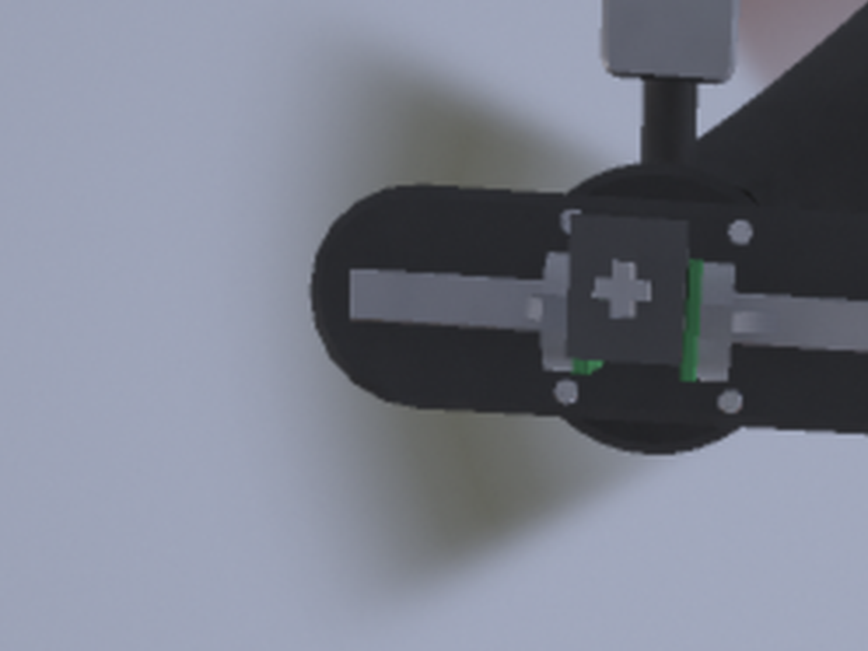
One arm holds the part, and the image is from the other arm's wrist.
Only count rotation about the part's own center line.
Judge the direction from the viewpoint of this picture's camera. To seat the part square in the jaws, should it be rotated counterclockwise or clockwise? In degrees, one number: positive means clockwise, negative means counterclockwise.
0
